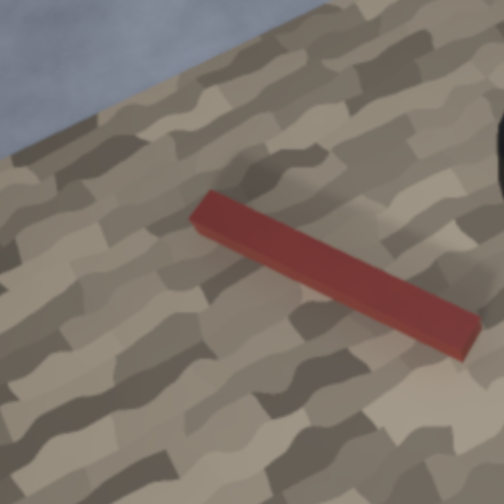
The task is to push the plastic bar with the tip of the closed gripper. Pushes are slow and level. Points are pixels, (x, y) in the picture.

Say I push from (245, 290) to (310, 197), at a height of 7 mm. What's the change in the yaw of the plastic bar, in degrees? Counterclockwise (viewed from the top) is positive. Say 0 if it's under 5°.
-33

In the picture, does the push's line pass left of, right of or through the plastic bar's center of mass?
Left of it

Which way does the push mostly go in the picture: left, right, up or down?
up
